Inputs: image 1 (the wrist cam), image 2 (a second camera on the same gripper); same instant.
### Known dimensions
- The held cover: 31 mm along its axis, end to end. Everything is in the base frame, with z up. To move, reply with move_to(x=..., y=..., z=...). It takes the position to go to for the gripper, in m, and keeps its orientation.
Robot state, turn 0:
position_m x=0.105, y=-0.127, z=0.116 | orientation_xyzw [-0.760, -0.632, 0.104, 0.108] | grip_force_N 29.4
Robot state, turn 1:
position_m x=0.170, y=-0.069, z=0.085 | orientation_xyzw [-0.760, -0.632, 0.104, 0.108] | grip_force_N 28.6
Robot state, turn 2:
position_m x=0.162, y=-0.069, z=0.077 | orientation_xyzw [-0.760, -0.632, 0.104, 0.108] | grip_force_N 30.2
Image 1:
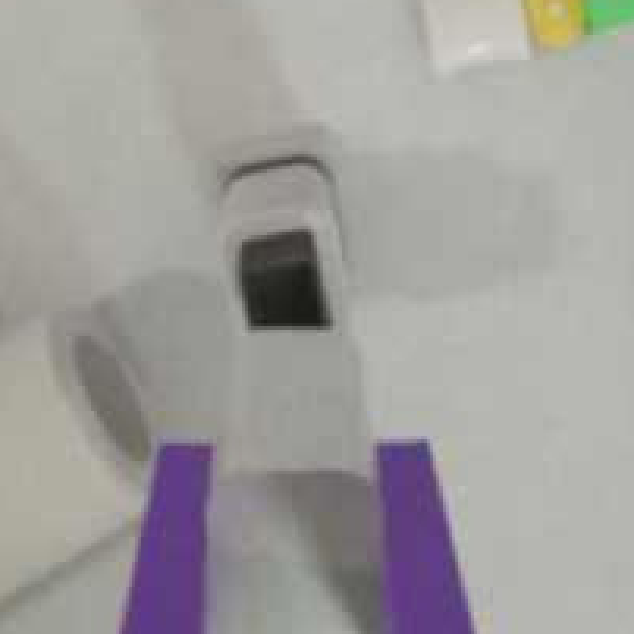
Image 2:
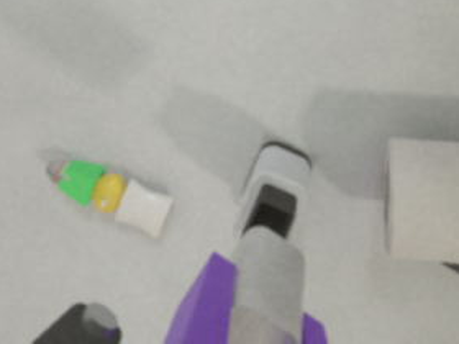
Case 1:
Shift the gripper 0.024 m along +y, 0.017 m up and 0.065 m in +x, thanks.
move_to(x=0.227, y=-0.045, z=0.094)
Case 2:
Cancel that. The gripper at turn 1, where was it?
x=0.170, y=-0.069, z=0.085
